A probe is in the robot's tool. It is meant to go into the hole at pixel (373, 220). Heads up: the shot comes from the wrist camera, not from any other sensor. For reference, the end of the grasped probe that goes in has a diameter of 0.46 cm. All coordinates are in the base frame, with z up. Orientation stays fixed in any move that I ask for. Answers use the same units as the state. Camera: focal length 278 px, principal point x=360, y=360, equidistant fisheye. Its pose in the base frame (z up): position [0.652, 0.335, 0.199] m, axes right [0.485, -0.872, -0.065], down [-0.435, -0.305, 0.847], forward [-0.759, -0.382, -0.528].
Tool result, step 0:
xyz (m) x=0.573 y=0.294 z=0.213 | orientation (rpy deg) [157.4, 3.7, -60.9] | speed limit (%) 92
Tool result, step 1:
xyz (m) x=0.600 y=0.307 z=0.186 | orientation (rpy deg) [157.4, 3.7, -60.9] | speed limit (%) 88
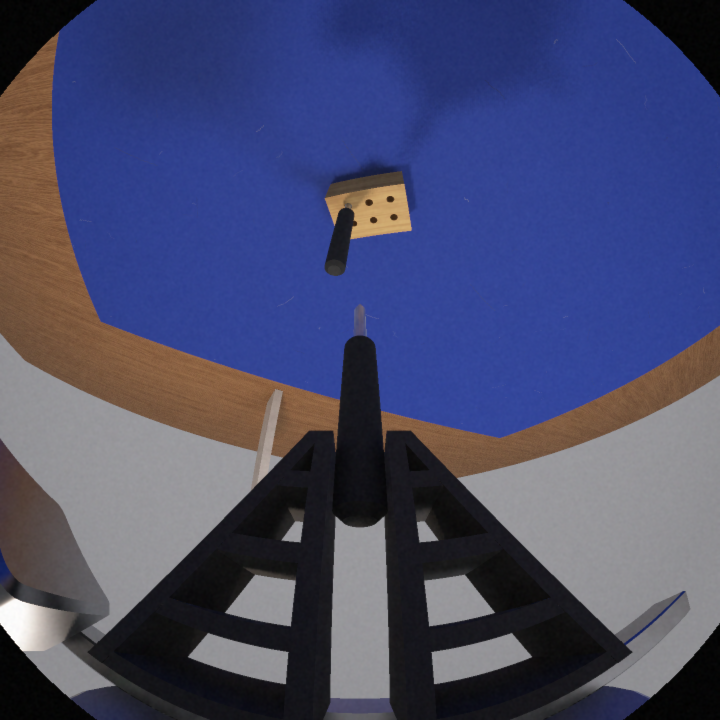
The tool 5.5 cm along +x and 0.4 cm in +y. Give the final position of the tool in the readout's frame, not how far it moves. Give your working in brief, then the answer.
Now at x=0.600 y=0.307 z=0.186
Move by x=0.055 y=0.004 z=0.000
x: 0.600 + 0.055 = 0.655
y: 0.307 + 0.004 = 0.311
z: 0.186 + 0.000 = 0.186
Answer: x=0.655 y=0.311 z=0.186
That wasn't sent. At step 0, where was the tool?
x=0.573 y=0.294 z=0.213
